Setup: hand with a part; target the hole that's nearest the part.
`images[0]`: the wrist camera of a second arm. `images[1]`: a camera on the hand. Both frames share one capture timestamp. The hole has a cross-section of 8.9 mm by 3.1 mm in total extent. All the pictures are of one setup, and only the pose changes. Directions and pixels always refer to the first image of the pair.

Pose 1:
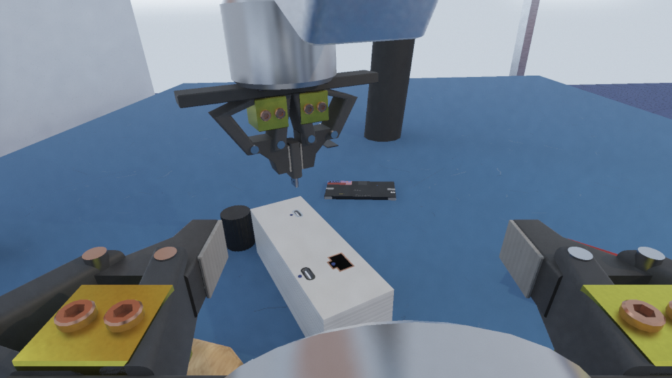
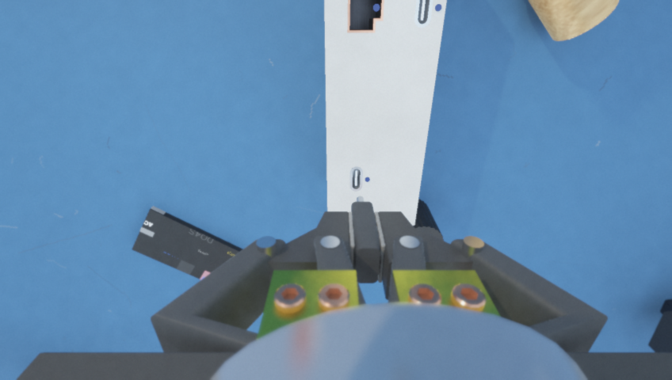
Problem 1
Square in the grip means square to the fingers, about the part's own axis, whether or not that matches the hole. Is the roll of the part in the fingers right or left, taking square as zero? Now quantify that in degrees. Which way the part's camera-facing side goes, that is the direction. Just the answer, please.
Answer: 0°
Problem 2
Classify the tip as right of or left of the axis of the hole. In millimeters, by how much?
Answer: 0 mm
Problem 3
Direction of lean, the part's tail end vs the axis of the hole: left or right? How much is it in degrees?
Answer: 0°
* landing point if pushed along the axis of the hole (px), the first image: [297, 213]
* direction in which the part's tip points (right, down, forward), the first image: [0.03, 0.89, 0.46]

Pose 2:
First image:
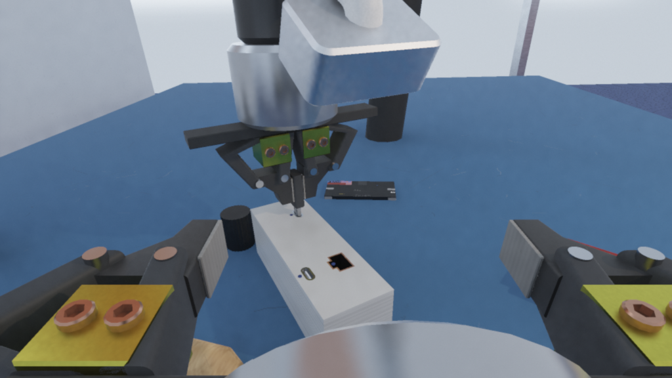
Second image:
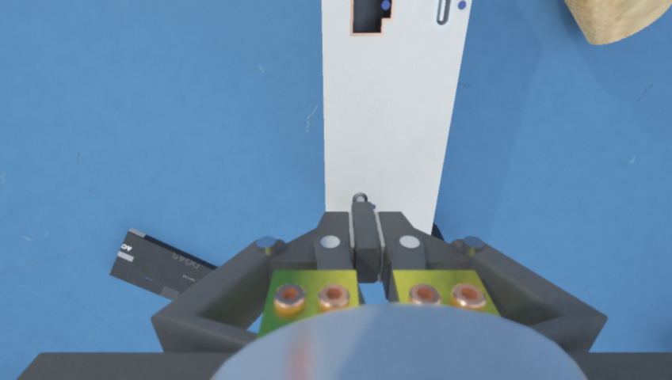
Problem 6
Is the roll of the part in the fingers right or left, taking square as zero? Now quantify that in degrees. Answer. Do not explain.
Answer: 0°
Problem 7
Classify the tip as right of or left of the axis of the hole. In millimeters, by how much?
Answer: 0 mm
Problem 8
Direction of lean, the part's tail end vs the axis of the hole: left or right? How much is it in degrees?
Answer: 0°
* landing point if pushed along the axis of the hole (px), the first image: [297, 213]
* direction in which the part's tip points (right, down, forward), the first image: [0.03, 0.89, 0.46]

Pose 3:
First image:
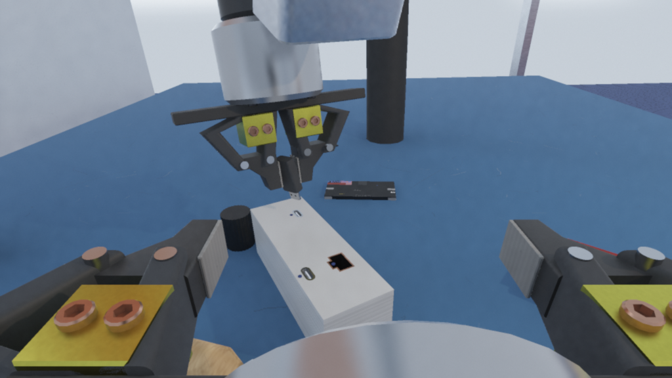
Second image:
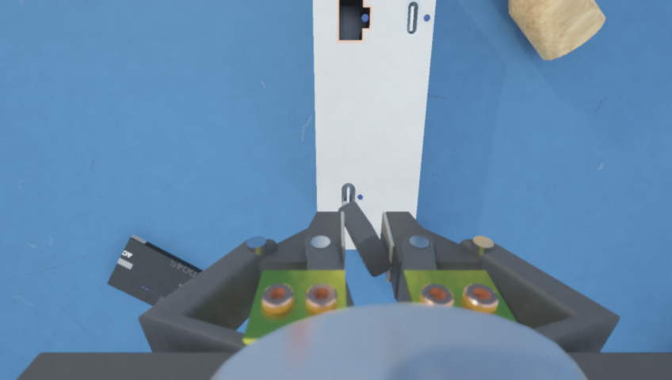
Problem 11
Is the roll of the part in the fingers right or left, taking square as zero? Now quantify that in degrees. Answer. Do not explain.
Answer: right, 25°
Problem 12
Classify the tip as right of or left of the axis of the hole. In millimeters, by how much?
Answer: 0 mm
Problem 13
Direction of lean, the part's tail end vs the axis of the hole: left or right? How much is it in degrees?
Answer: left, 10°
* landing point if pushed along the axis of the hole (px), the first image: [297, 212]
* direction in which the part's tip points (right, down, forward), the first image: [0.20, 0.83, 0.53]

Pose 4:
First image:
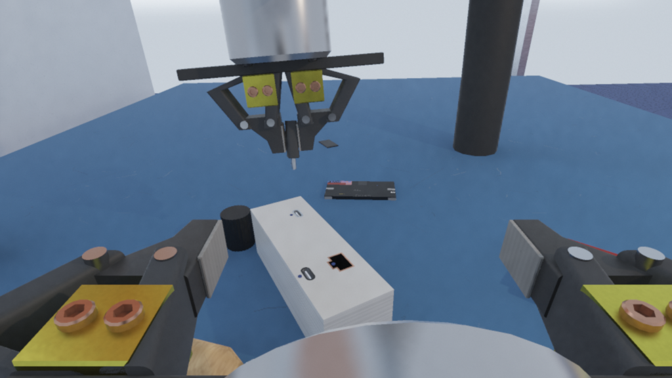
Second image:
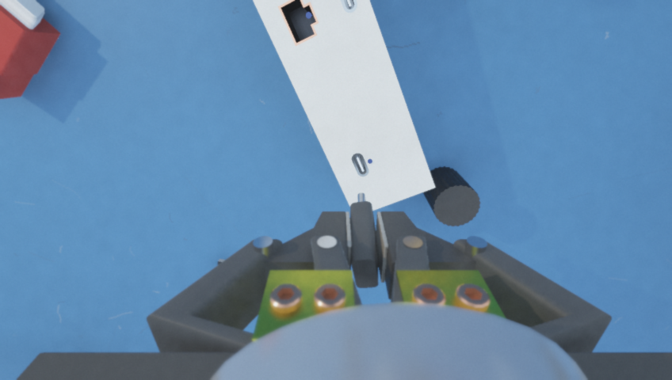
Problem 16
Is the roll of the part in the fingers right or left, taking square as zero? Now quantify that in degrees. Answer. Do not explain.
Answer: right, 10°
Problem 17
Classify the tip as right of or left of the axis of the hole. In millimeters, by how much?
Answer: 0 mm
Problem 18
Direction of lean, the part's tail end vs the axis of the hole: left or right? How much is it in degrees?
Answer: right, 1°
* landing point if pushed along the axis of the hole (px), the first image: [297, 211]
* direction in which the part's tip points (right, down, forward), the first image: [0.04, 0.97, 0.22]

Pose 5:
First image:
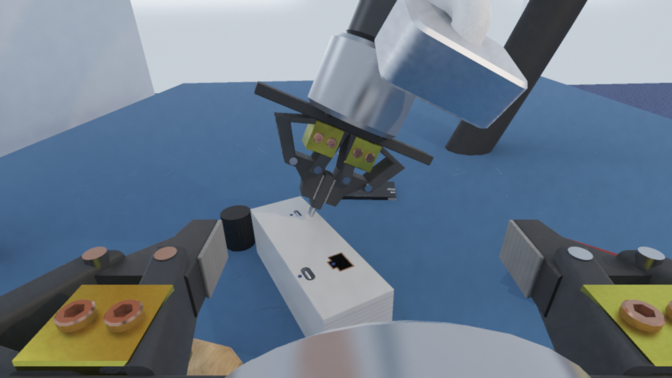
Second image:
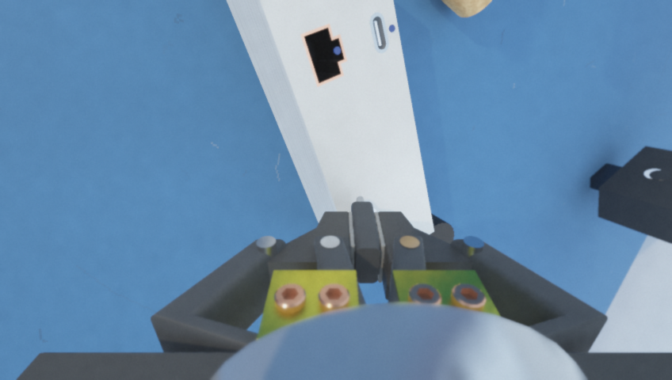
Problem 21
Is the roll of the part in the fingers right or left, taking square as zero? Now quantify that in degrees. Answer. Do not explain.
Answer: 0°
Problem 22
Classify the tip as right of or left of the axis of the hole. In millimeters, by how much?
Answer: right, 8 mm
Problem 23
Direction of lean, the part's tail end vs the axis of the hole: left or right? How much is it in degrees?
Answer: right, 26°
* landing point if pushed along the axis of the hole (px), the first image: [310, 219]
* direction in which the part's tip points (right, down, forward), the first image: [-0.40, 0.88, 0.27]
